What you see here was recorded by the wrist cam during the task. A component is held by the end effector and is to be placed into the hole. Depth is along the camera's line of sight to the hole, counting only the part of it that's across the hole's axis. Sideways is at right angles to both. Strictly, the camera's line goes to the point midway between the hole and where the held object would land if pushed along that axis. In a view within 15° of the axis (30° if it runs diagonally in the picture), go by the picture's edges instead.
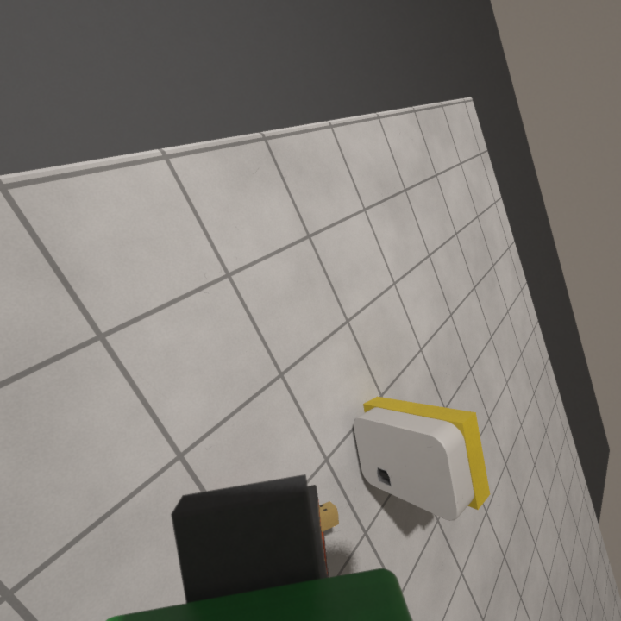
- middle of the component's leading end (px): (333,511)
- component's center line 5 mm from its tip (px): (325,515)
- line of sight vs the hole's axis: 52 degrees
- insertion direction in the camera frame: [0.77, -0.16, 0.61]
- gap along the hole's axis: 38.6 mm
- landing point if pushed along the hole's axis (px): (384,472)
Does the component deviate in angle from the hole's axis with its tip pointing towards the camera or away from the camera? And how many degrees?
0 degrees
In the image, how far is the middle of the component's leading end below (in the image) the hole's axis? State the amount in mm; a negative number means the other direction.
-1.2
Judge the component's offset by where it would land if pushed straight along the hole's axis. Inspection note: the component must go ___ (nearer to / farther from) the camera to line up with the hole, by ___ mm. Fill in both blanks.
Farther from, 2.9 mm
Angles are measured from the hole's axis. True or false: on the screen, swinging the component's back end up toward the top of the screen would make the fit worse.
True
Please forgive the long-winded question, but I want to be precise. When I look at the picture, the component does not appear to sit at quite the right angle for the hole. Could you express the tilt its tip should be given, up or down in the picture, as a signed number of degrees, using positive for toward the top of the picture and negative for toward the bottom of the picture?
+12°
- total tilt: 12 degrees
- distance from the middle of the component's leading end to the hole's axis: 3.2 mm
